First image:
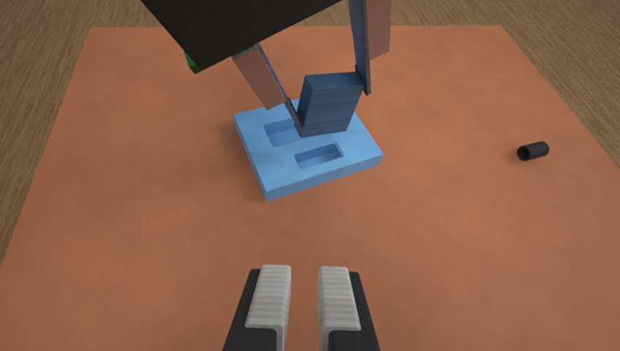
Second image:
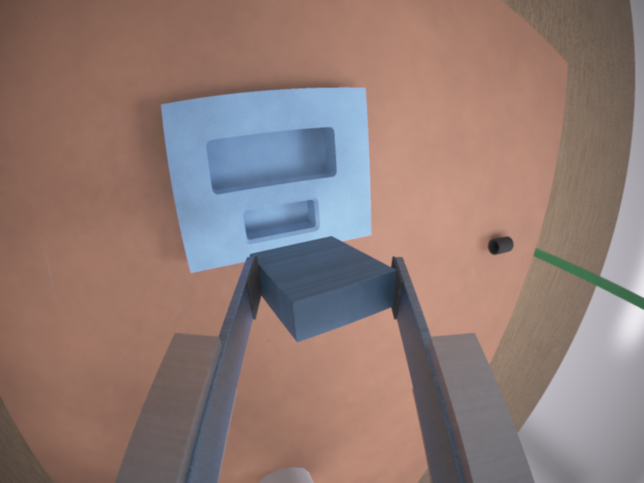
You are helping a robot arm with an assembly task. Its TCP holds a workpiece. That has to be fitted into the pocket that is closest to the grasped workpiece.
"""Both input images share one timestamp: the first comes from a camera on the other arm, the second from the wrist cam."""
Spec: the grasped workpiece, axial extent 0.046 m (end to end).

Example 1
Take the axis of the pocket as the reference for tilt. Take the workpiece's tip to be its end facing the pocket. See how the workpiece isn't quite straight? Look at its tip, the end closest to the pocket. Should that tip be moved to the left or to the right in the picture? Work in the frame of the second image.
Right

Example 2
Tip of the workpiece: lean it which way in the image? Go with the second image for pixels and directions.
Right

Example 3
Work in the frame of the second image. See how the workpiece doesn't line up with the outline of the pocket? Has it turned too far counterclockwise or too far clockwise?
clockwise

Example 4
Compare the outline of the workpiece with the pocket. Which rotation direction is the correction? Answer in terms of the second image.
Counterclockwise

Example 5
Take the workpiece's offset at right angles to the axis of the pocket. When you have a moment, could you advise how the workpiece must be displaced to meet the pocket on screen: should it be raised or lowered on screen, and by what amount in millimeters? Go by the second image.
Raised, 6.3 mm

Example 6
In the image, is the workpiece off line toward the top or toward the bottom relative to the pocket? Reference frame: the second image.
Toward the bottom

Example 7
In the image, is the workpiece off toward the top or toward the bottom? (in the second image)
Bottom

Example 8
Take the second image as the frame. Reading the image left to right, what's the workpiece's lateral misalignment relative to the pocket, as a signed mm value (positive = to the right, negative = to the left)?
-5.7 mm
